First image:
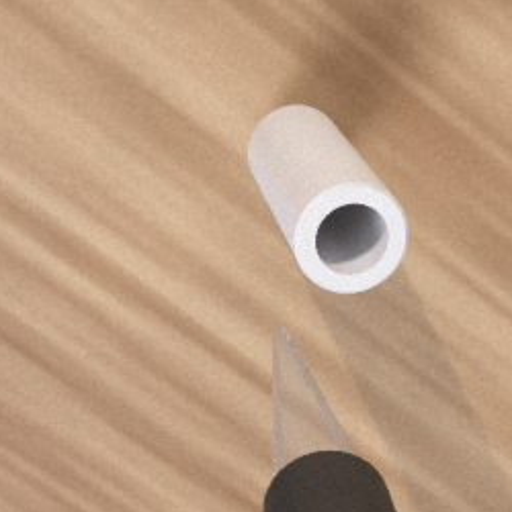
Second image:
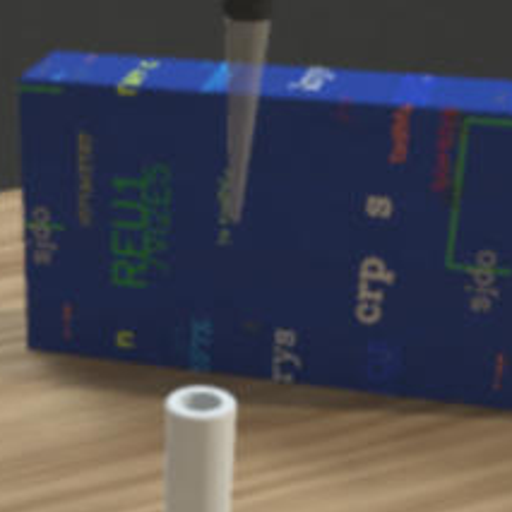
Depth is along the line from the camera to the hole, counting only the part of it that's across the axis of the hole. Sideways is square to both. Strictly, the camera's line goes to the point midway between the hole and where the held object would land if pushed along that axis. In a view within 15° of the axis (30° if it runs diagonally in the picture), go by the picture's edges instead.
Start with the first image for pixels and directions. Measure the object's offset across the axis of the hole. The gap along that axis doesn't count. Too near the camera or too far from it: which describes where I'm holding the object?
Too near the camera.

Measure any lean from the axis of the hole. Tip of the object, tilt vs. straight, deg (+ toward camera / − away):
-2°

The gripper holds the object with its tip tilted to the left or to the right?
The tip is tilted to the right.

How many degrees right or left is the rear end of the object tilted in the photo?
2° left.

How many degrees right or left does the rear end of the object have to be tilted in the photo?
2° right.

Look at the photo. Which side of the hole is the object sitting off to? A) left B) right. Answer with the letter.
A
